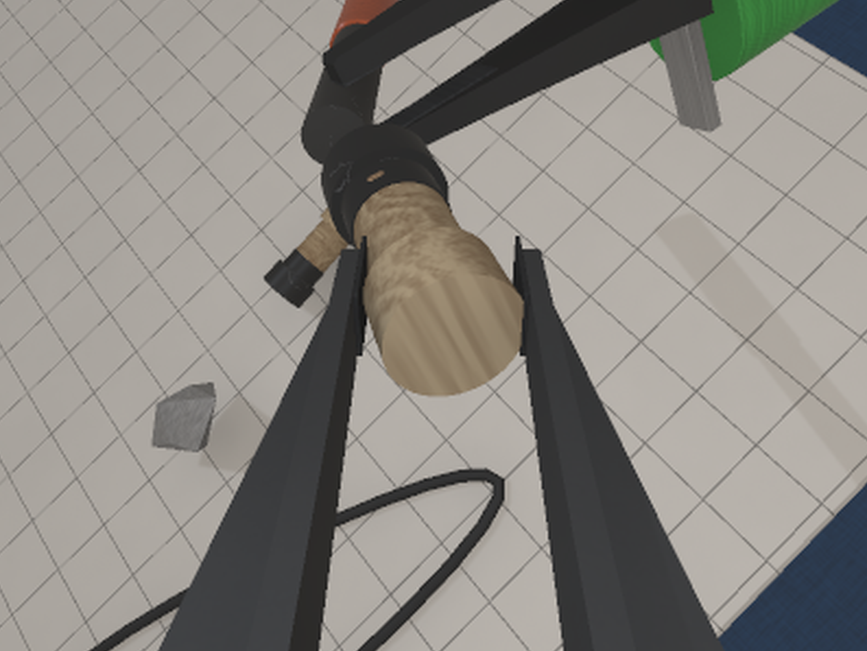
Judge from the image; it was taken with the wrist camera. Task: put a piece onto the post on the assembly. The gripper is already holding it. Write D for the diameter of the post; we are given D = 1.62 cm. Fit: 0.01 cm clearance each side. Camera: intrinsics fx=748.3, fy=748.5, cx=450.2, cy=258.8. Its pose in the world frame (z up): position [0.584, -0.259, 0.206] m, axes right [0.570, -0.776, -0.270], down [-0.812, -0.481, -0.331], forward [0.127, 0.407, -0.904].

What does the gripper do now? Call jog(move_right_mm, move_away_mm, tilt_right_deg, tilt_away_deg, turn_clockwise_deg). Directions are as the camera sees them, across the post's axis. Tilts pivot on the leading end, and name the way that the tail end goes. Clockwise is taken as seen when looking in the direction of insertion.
jog(-11.6, -3.2, -16, 5, 0)
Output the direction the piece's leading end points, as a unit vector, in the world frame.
[0.36, 0.80, -0.47]
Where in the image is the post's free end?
(334, 137)
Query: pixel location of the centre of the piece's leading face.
(377, 175)
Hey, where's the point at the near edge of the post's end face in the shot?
(340, 106)
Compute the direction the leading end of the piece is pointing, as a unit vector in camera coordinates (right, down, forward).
[-0.29, -0.53, 0.80]
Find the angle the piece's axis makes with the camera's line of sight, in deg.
28.9
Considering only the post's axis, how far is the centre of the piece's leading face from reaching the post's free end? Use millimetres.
8 mm
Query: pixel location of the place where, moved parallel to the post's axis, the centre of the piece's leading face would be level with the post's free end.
(380, 160)
